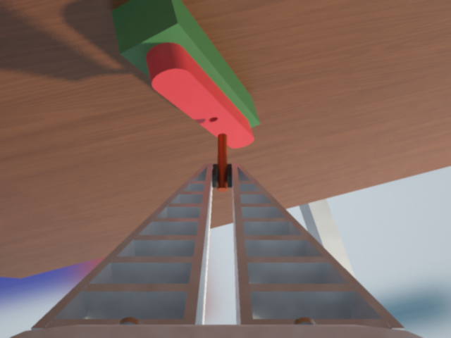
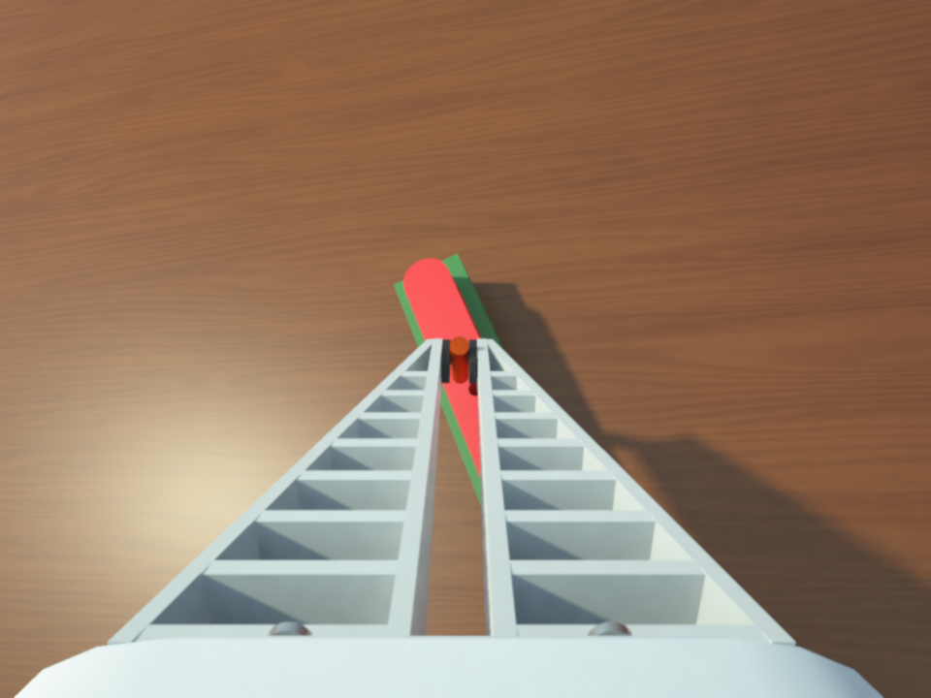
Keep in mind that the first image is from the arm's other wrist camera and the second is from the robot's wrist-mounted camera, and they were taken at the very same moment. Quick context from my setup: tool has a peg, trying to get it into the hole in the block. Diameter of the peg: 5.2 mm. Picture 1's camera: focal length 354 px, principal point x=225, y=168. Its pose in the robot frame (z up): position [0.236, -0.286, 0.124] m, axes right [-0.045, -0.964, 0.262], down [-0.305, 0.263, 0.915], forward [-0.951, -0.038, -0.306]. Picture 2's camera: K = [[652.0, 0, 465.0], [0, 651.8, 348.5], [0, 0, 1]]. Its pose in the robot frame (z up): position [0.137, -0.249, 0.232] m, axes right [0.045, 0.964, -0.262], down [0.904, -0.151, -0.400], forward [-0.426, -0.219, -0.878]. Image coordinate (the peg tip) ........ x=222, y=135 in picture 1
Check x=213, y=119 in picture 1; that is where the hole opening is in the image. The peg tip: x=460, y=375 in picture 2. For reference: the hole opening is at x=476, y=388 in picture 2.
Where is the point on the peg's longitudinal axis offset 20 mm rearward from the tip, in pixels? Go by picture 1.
x=222, y=168

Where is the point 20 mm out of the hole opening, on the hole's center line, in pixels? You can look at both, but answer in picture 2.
x=460, y=365

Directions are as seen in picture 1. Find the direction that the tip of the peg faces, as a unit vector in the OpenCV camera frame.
[0.00, -0.90, 0.44]

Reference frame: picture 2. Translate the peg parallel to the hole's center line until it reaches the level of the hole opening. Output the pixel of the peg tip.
x=469, y=387

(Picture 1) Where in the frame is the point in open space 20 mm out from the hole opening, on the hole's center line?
x=222, y=151

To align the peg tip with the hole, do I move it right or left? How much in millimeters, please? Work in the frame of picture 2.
2 mm right

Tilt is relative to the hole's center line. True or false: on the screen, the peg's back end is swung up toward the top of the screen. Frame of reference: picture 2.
False

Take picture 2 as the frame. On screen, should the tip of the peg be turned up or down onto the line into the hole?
down

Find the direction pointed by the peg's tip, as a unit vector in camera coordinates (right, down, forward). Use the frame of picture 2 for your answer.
[0.00, 0.29, 0.96]

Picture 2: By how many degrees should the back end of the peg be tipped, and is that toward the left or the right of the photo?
15°, toward the left.

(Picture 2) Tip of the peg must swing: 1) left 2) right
2

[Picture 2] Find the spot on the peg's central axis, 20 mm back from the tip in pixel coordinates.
x=459, y=358

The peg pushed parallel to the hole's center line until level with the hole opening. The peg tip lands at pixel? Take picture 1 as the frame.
x=217, y=119
